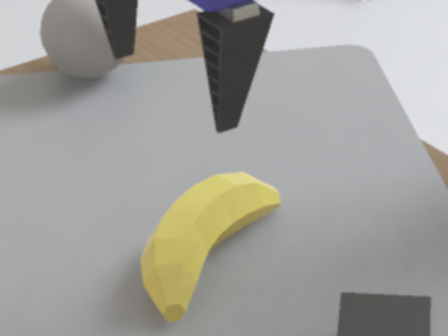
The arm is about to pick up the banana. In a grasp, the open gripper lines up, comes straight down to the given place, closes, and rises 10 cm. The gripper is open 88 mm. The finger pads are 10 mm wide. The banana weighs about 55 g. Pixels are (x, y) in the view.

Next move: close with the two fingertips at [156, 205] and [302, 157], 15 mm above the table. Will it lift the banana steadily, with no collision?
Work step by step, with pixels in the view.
Way in: clear.
The fingers overlap it by 9 mm from their tips.
They only catch its edge, so the first finger pushes it aside.
Answer: No
